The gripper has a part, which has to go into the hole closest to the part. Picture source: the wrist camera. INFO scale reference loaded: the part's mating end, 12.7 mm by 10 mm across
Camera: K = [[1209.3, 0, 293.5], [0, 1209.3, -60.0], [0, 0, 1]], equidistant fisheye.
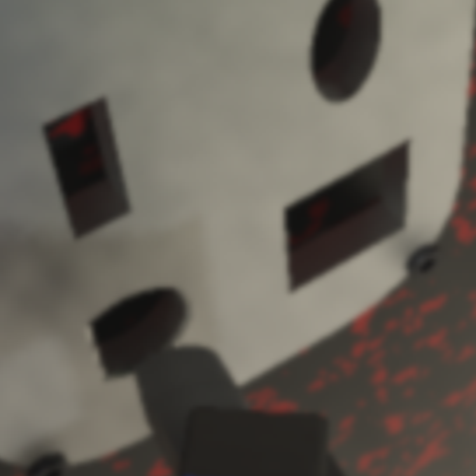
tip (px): (168, 381)
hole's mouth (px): (133, 335)
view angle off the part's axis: 55 degrees
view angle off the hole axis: 59 degrees
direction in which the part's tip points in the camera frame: [-0.45, -0.48, 0.76]
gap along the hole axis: 5.9 mm
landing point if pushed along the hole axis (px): (142, 343)

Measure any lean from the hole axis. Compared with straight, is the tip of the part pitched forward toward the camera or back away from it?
The tip is pitched back away from the camera.
